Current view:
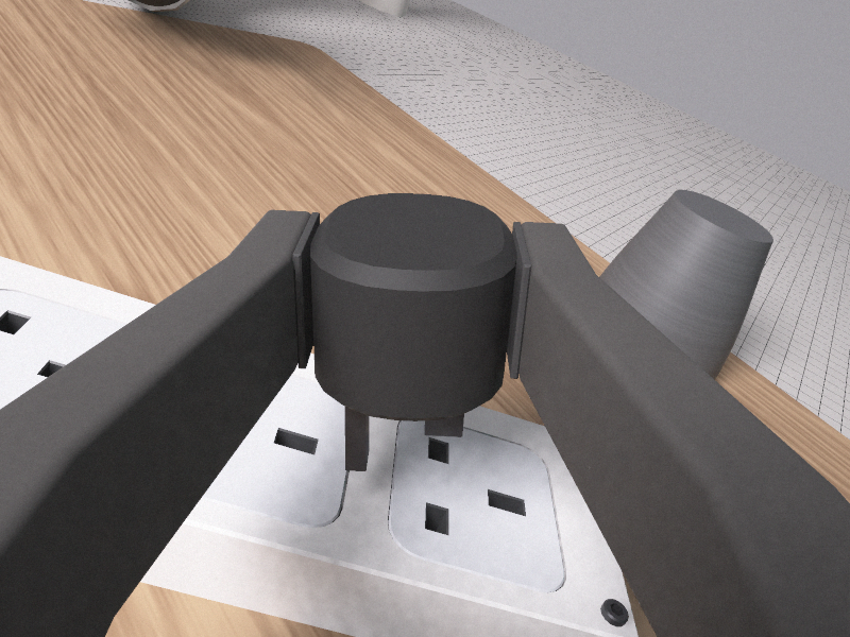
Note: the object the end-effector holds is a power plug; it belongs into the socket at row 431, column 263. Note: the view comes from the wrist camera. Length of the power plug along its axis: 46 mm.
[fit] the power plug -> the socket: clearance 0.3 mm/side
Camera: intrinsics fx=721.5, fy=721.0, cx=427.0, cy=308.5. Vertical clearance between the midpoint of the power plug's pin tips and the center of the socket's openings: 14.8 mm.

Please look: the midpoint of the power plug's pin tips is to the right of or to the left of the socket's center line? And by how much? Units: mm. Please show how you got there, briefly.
Tip at (407, 430), socket at (263, 431)
Gap along the axis ≈ 14.8 mm
Pushed straight in, it lands at (386, 479)
Its miss has a component of 131.5 px to the right
Scale that way ≈ 4.53 px/mm
Offset = 131.5 / 4.53 = 29.0 mm
Final answer: Right, 29.0 mm
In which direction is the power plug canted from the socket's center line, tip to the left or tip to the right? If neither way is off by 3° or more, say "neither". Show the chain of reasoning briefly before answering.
Tip at (407, 430)
30 mm back along its center line: (412, 305)
If it were straight, that would be at (459, 316)
The difference has a component of 47.4 px to the left
At about 5.19 px/mm, that's 47.4 / 5.19 = 9.1 mm
Its top leans asin(9.1 / 30) = 18° that way, so its tip points to the right
Final answer: Right
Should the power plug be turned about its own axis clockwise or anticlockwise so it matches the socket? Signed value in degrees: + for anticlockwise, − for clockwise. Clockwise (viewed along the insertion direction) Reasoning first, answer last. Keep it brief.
Across its tip, its midline runs from (353, 427) to (462, 432)
Matched to the socket, that would run from (353, 427) to (462, 432)
So it's rolled about 0°
Final answer: 0
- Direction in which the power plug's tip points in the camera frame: [-0.04, 0.88, 0.47]
